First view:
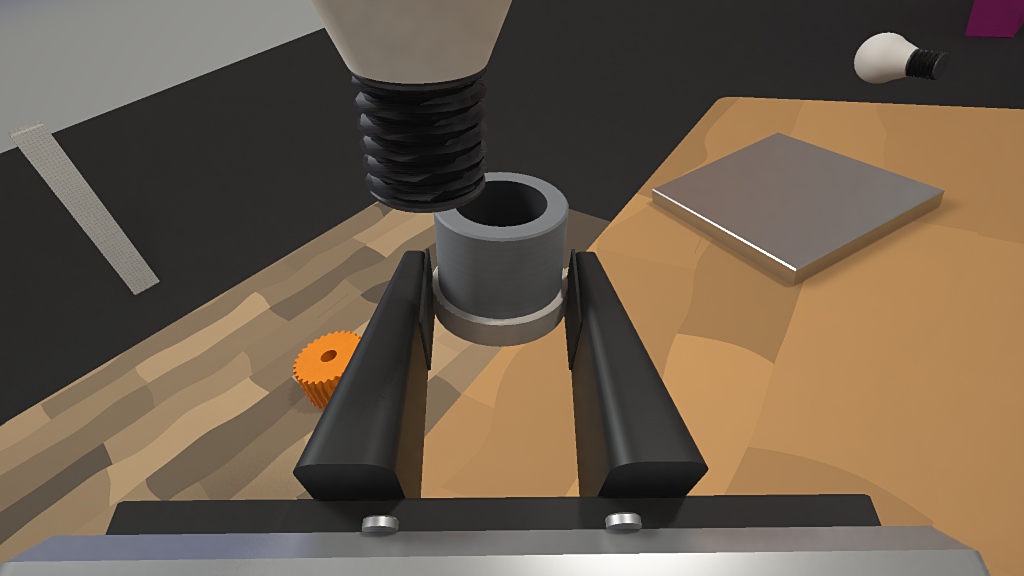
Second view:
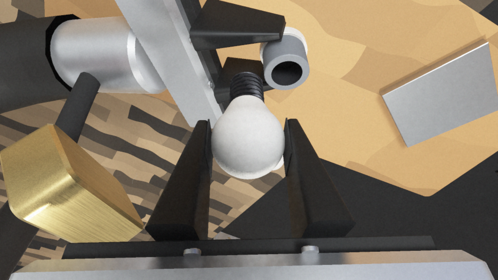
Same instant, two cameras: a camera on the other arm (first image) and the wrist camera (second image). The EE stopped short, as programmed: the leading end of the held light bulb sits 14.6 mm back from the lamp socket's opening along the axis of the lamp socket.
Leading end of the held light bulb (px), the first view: (427, 185)
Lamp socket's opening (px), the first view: (501, 202)
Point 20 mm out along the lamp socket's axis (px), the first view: (502, 95)
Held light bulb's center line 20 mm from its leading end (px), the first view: (416, 34)
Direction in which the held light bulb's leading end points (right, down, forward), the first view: [-0.02, 0.79, 0.62]
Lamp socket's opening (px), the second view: (286, 73)
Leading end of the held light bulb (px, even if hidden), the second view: (246, 83)
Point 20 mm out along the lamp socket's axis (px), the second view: (290, 99)
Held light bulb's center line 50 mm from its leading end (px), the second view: (248, 169)
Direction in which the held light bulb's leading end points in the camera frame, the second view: [-0.02, -0.80, 0.60]
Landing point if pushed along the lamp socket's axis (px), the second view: (245, 65)
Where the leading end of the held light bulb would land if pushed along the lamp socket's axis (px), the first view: (434, 268)
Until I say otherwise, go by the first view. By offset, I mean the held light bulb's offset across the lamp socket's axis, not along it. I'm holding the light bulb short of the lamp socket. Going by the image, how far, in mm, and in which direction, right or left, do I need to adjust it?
11.7 mm, right
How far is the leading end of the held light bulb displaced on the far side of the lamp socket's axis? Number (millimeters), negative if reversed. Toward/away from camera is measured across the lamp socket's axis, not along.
-20.5
